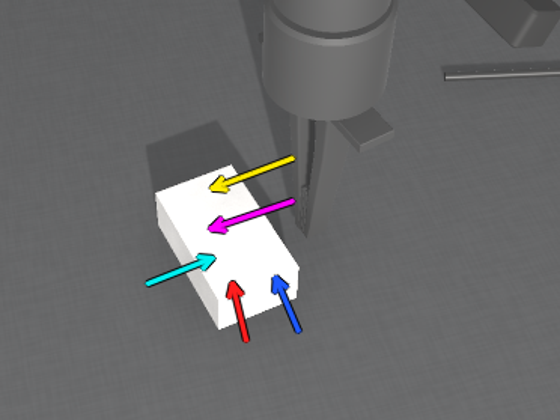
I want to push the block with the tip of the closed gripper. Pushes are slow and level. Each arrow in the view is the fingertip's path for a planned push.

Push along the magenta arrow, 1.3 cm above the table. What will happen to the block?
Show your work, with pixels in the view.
The push goes from [292, 201] to [211, 228].
In the view, it goes mostly left.
The center of mass is at [225, 244].
The push's line passes above the center of mass.
Pushing left, above the center of mass, turns it counterclockwise.
Answer: It slides, and turns counterclockwise by about 25° (seen from above).
